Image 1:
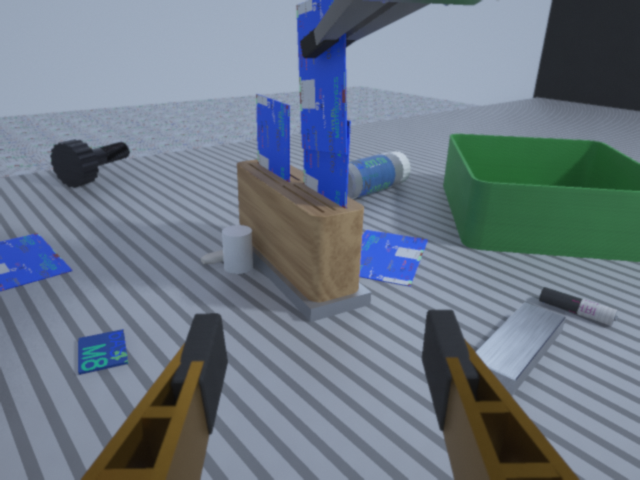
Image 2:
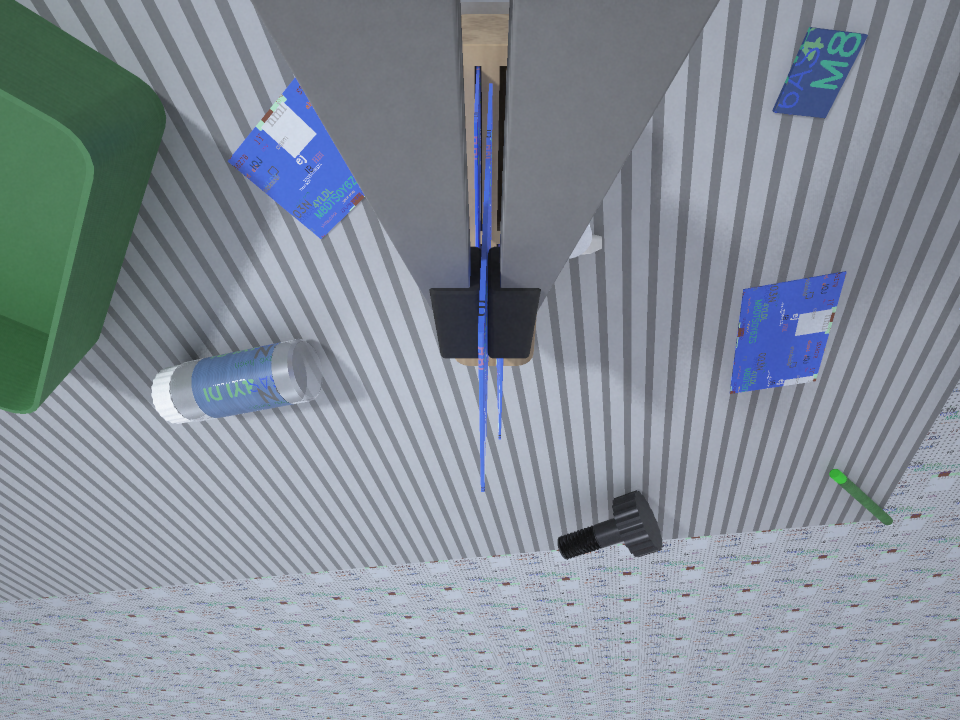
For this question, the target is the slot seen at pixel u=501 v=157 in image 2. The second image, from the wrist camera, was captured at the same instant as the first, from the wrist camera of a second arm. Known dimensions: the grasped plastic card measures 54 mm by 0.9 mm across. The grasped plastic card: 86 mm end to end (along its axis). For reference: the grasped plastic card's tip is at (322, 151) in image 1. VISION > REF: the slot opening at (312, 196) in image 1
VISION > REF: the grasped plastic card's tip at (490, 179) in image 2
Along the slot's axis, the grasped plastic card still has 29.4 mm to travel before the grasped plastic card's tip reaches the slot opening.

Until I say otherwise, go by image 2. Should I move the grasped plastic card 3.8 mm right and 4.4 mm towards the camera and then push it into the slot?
No. That move goes the wrong way. Swing the grasped plastic card's tail end 9 degrees towards the camera, pivoting on its tip. Move the grasped plastic card 3.8 mm right and 4.4 mm away from the camera. Then push it straight in.
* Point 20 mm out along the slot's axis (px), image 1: (313, 165)
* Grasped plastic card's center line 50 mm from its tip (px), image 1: (320, 64)
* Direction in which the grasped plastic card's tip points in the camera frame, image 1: [0.03, 0.96, 0.27]
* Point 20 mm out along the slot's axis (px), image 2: (502, 180)
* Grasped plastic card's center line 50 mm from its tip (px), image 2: (486, 297)
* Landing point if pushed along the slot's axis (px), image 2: (489, 144)
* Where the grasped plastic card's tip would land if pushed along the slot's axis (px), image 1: (321, 197)
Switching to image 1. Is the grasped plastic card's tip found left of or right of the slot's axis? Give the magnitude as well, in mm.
Right, 5.6 mm
